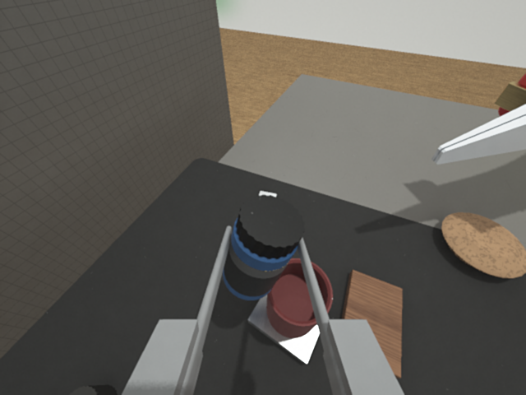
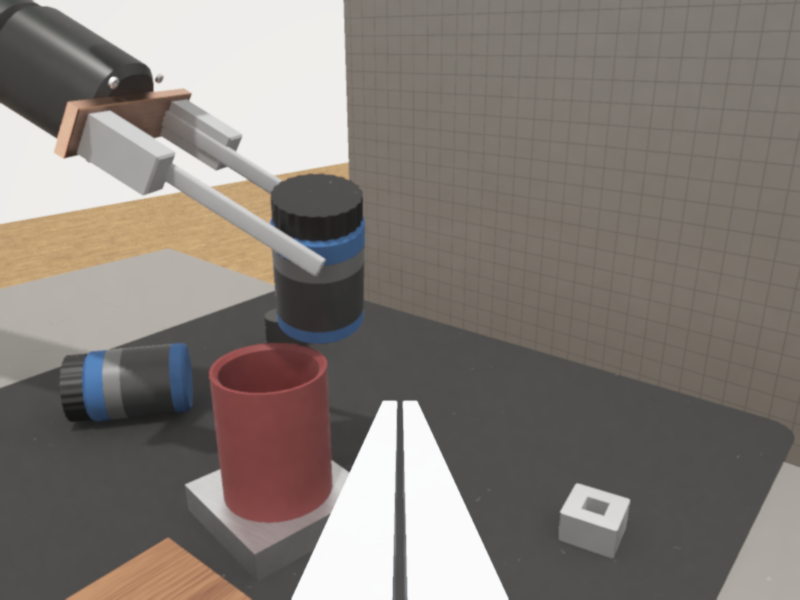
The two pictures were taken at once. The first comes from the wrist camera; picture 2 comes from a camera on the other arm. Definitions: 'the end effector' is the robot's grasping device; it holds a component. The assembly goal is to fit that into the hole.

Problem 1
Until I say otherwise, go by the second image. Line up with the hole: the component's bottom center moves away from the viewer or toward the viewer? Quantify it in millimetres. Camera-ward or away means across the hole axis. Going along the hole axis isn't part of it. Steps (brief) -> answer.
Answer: The second image: bottom at [320, 318], hole at [268, 366]
The first image: bottom at [248, 274], hole at [299, 288]
Let g be the gap along the axis, d the offset away from the second image's camera, and s the offset to the right in the second image
s ≈ 25.8 mm
In the second image it looks 21.3 mm out along the axis: 0.9 g + 0.43 d - 0.02 s = 21.3
In the first image it looks -8.3 mm out along the axis: 0.33 g - 0.76 d + 0.56 s = -8.3
Solving: g = 8.2 mm, d = 33.5 mm
=> 33.5 mm toward
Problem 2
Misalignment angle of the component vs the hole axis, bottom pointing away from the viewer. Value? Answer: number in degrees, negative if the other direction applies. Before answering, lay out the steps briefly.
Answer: If it were straight, the component would be seen about 68° from end-on
It's seen about 52° from end-on
Its top leans 68 - 52 = 16° toward the viewer, so its bottom points away from the viewer
=> 16
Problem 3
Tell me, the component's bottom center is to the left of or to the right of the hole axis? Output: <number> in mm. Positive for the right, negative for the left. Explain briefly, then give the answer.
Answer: Bottom at [320, 318], hole at [268, 366]
Gap along the axis ≈ 8.1 mm
Pushed straight in, it lands at [321, 333]
Its miss has a component of 54.4 px to the right
Scale that way ≈ 2.11 px/mm
Offset = 54.4 / 2.11 = 25.8 mm
=> 25.8
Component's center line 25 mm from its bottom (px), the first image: [255, 257]
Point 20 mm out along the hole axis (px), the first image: [303, 280]
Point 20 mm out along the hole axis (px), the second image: [265, 326]
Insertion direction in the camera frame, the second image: [0.01, 0.93, 0.35]
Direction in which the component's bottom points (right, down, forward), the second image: [-0.05, 0.80, 0.60]
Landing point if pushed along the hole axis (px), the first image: [249, 277]
